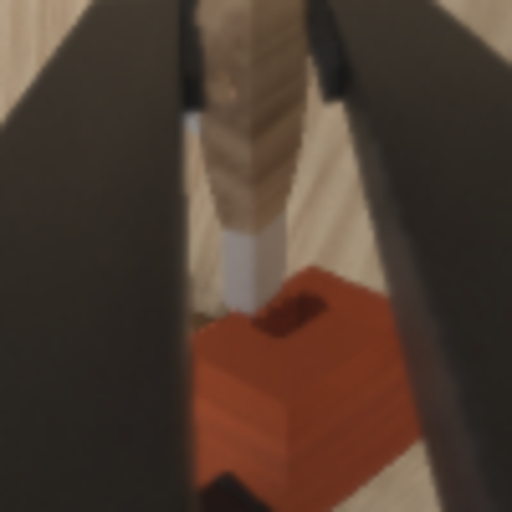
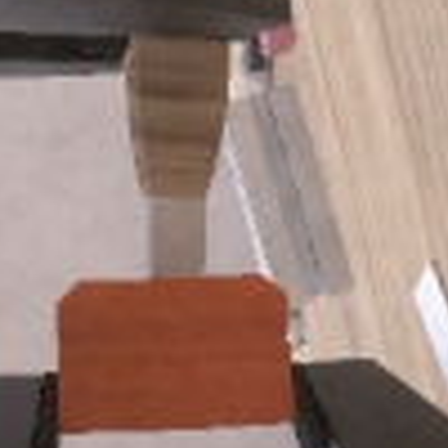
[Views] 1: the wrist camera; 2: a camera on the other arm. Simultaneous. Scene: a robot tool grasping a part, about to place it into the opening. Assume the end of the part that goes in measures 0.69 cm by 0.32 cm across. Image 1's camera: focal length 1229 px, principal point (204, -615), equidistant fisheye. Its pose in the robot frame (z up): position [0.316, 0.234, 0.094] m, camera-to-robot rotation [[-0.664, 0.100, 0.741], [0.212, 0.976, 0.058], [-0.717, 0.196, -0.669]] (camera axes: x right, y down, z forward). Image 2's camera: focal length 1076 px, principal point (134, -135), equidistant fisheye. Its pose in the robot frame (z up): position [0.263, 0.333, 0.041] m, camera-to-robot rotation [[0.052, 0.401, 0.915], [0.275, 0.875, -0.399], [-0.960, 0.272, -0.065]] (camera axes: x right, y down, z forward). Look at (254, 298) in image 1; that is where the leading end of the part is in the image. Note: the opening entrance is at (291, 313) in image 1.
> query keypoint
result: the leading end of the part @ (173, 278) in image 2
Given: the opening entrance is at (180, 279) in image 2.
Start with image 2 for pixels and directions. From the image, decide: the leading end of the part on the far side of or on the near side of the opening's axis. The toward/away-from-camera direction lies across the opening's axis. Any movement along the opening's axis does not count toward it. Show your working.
Image 2: tip at (173, 278), opening at (180, 279)
Image 1: tip at (254, 298), opening at (291, 313)
Let g be the gap along the axis, d the offset away from image 2's camera, and s the offset to the right in image 2
s ≈ -0.9 mm
In image 2 it looks 0.3 mm out along the axis: 1.0 g - 0.03 d = 0.3
In image 1 it looks -3.6 mm across the axis (right is positive): -0.71 d + 0.7 s = -3.6
Solving: g = 0.4 mm, d = 4.2 mm
Answer: Far side
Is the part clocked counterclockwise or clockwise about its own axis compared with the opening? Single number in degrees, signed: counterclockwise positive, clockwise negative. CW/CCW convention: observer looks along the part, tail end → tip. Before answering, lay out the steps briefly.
Across its tip, its midline runs from (150, 277) to (195, 278)
Matched to the opening, that would run from (149, 277) to (197, 278)
So it's rolled about 15° counterclockwise
Answer: 15
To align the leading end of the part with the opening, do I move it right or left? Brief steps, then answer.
Tip at (173, 278), opening at (180, 279)
Gap along the axis ≈ 0.4 mm
Pushed straight in, it lands at (173, 281)
Its miss has a component of 7.7 px left
Scale that way ≈ 8.53 px/mm
Offset = 7.7 / 8.53 = 0.9 mm
Answer: Right
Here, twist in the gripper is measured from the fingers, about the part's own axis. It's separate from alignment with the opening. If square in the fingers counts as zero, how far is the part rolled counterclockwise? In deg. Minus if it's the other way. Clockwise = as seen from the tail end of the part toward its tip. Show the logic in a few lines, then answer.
Across its tip, its midline runs from (150, 277) to (195, 278)
Square in the fingers, that would run from (157, 276) to (188, 279)
So it's rolled about 31° clockwise
Answer: -31
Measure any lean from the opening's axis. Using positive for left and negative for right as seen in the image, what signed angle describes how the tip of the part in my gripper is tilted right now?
4°
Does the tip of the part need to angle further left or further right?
Further right
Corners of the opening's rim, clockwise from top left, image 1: (247, 322), (301, 289), (333, 303), (280, 338)
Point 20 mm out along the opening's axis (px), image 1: (289, 149)
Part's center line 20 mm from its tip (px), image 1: (254, 129)
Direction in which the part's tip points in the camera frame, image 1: [0.01, 0.98, -0.18]
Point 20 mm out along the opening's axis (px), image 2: (173, 113)
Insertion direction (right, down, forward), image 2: [0.03, 0.91, -0.40]
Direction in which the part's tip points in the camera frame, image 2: [-0.03, 0.90, -0.43]
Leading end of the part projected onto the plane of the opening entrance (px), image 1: (254, 301)
